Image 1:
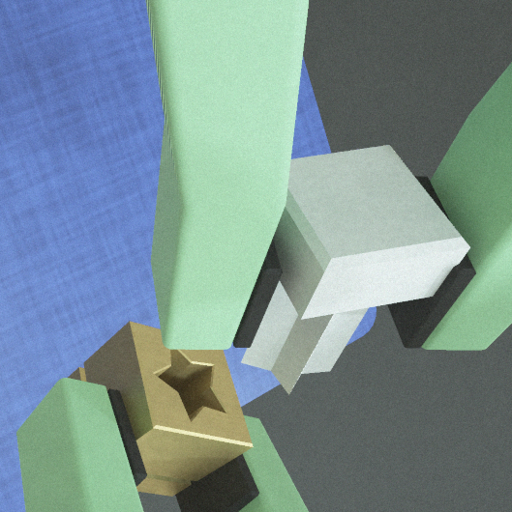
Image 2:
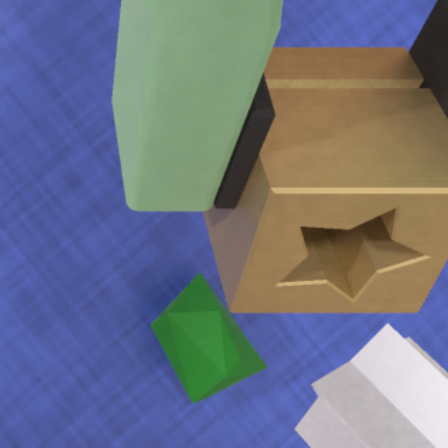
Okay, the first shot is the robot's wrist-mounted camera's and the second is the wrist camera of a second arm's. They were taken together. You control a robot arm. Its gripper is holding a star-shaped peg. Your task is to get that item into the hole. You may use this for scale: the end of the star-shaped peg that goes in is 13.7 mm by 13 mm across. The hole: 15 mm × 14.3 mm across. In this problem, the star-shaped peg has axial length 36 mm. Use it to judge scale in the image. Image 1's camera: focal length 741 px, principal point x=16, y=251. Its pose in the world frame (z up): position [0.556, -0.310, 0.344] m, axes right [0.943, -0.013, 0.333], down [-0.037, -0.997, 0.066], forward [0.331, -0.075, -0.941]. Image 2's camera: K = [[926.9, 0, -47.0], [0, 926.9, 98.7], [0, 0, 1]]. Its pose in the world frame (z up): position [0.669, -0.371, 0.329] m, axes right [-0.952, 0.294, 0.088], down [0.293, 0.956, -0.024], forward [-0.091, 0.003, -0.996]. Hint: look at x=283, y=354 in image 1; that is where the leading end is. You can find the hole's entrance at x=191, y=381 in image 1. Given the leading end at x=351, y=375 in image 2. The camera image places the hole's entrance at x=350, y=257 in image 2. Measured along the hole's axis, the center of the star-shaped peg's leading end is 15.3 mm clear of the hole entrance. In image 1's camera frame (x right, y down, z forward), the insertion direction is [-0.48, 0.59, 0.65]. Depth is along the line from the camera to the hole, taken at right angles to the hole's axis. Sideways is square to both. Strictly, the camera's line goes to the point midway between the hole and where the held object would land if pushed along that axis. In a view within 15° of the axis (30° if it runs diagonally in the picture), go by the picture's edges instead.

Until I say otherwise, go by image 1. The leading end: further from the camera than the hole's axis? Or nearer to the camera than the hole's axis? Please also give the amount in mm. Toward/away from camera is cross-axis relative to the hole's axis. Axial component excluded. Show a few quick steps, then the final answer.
Image 1: leading end at x=283, y=354, hole at x=191, y=381
Image 2: leading end at x=351, y=375, hole at x=350, y=257
Let g be the gap along the axis, d the offset away from image 1's camera, and s the offset downward in image 1
s ≈ 5.1 mm
In image 1 it looks 14.1 mm out along the axis: 0.79 g + 0.61 d - 0.01 s = 14.1
In image 2 it looks -3.8 mm across the axis (right is positive): -0.99 d - 0.1 s = -3.8
Solving: g = 15.3 mm, d = 3.3 mm
So: Further, 3.3 mm
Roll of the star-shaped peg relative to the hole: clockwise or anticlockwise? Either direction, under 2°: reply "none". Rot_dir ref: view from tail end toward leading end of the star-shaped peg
Anticlockwise
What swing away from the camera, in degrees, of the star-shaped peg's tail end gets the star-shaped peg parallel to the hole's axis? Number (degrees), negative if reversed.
24
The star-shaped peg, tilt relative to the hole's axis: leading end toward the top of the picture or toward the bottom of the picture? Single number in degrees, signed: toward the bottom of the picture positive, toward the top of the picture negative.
16
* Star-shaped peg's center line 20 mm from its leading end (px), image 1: x=322, y=276
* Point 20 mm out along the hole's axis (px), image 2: x=423, y=436
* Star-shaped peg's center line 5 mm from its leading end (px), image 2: x=395, y=420
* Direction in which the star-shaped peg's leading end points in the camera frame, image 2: [-0.49, -0.59, 0.65]
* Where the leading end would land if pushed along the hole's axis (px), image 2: x=303, y=242
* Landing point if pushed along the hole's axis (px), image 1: x=219, y=399
